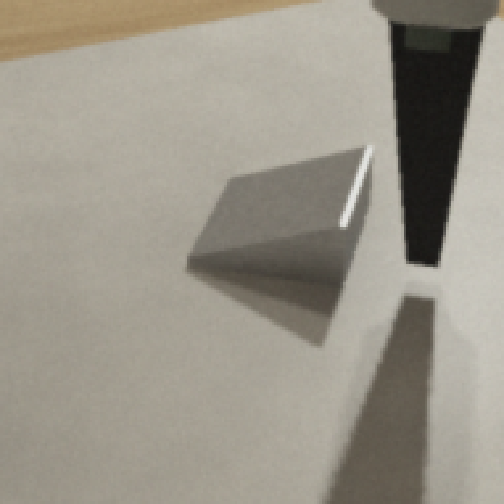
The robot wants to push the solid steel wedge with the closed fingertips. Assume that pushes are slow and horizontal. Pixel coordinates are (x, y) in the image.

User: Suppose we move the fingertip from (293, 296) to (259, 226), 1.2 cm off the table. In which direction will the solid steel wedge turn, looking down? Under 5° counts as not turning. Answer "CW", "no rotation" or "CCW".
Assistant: CW
